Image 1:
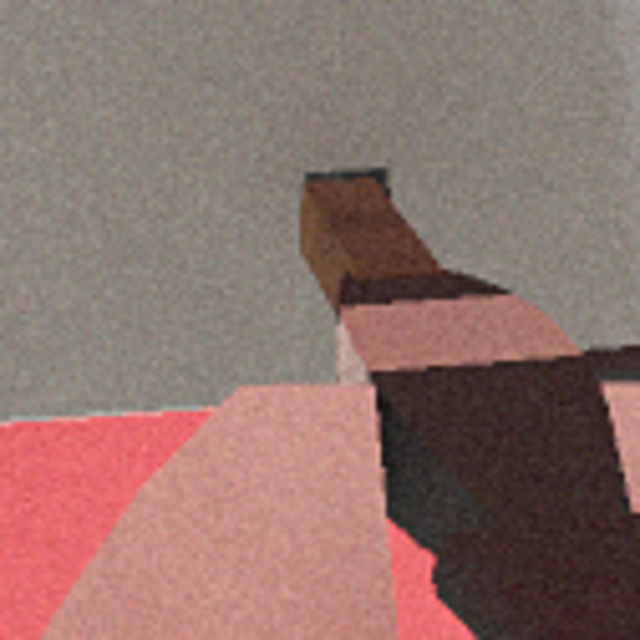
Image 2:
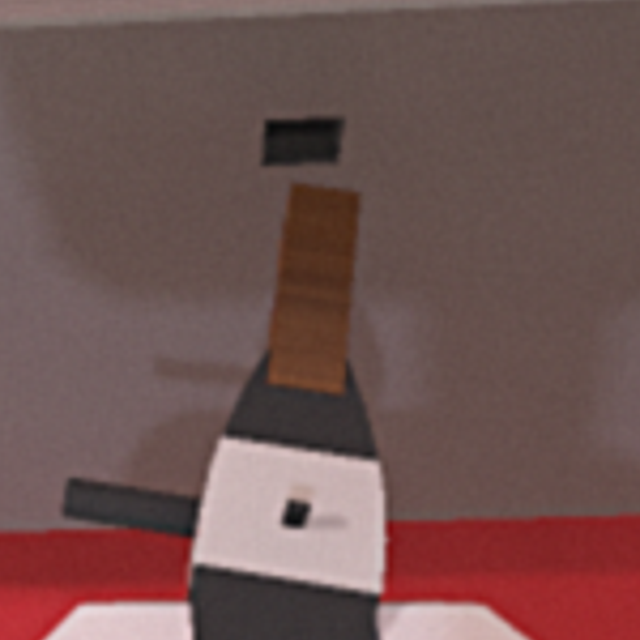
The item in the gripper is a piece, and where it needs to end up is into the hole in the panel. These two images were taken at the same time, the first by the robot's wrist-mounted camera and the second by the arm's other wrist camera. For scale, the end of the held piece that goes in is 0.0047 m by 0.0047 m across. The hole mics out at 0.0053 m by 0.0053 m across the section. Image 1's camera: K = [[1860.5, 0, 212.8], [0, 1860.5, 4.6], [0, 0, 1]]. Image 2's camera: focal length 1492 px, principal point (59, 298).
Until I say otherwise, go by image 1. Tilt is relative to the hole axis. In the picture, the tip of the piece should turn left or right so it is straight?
right

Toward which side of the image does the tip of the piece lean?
Left

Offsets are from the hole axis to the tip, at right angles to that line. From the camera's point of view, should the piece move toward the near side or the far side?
Toward the far side.

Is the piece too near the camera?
Yes

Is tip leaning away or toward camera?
toward

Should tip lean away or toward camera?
away

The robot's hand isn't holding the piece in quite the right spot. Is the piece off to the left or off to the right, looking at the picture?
It's off to the left.
